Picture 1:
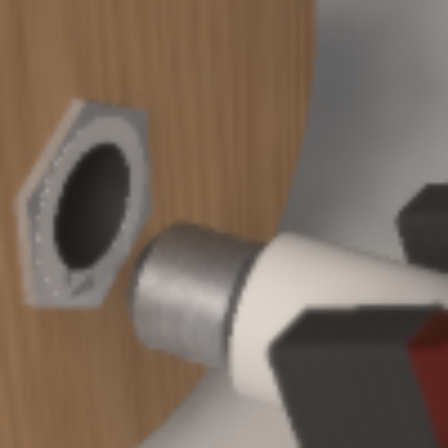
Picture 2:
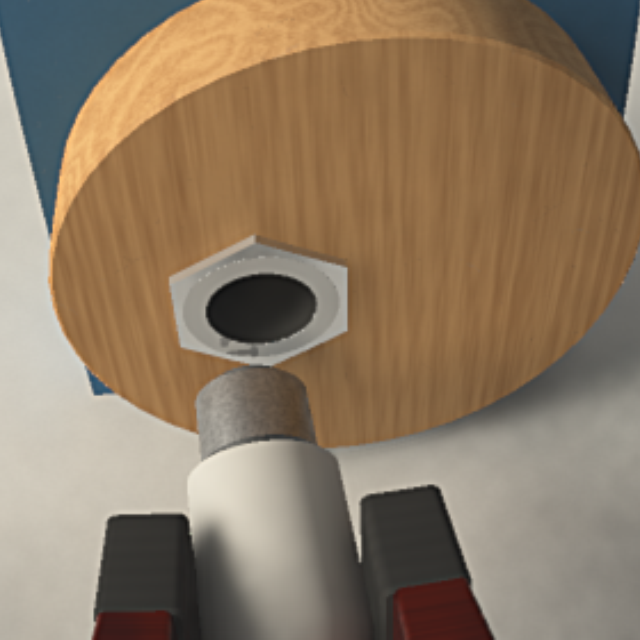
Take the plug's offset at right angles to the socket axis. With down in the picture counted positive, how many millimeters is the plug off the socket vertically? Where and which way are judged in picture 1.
5.4 mm

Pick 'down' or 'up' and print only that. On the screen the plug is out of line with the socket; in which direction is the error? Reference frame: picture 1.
down

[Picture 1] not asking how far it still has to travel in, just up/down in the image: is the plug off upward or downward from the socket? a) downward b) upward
a

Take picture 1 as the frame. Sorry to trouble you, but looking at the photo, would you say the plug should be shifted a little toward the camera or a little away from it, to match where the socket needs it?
toward

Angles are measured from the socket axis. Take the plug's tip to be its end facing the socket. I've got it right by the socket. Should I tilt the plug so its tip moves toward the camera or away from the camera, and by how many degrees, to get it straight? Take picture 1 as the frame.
Tip away from the camera, 3°
